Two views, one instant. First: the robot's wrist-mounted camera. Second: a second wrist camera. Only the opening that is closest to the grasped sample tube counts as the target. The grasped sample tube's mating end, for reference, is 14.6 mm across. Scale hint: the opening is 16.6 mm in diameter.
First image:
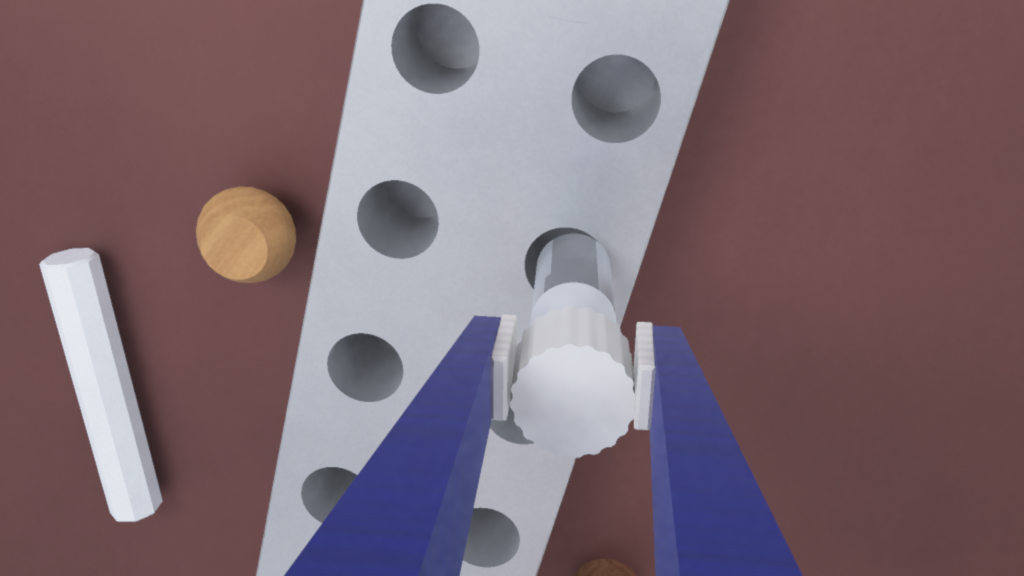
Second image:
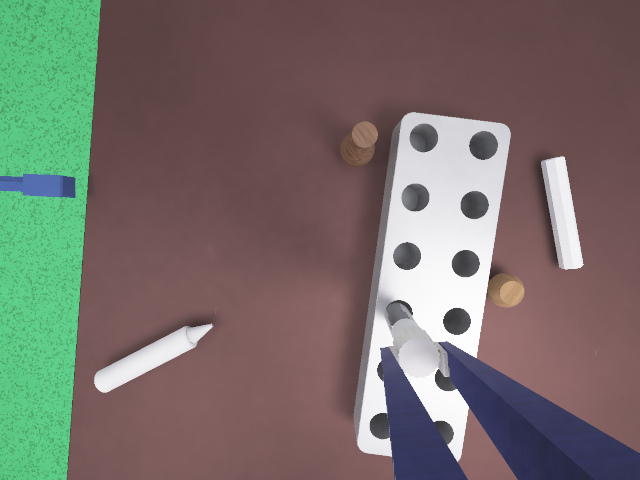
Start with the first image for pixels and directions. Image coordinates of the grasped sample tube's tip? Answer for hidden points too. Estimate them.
(573, 267)
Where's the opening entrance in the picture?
(565, 266)
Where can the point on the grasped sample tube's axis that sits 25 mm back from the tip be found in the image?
(573, 314)
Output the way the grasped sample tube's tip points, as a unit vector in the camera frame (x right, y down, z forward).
[0.06, -0.35, 0.93]
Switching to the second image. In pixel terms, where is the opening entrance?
(398, 313)
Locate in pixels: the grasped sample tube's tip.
(396, 314)
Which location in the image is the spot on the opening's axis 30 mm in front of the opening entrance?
(411, 329)
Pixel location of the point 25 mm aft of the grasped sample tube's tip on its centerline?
(404, 329)
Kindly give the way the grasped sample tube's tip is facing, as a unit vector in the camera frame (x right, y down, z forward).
[0.05, -0.10, 0.99]
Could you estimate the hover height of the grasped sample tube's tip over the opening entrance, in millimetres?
1 mm
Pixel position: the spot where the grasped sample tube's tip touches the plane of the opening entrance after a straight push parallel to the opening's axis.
(396, 314)
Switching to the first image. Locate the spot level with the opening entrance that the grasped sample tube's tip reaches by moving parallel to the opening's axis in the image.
(573, 266)
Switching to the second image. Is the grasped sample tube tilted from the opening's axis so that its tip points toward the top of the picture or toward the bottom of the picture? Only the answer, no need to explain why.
up
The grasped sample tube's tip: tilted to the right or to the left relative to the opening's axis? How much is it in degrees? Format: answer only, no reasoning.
right, 2°
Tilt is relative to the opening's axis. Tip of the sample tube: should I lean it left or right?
Left.
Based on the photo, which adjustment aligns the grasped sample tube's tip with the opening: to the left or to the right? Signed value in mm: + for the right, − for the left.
+2
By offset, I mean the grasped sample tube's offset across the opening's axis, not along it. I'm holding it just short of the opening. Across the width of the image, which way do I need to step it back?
To the right.
